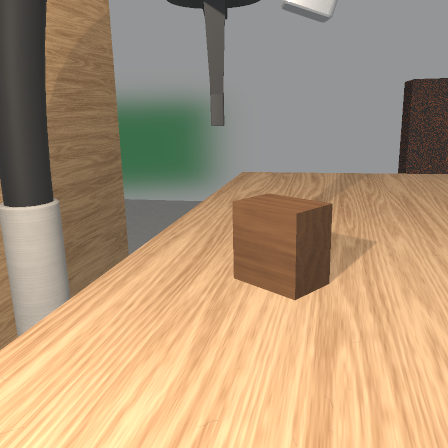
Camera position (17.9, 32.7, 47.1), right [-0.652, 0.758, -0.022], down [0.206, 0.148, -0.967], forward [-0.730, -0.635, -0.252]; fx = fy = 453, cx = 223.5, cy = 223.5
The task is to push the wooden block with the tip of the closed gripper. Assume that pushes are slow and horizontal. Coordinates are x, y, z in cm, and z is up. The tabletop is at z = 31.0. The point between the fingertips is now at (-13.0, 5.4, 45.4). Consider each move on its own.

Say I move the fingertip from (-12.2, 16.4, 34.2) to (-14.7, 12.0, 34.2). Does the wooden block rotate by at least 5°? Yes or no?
No

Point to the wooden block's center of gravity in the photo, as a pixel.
(280, 242)

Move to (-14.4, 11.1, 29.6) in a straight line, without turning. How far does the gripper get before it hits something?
About 7.3 cm
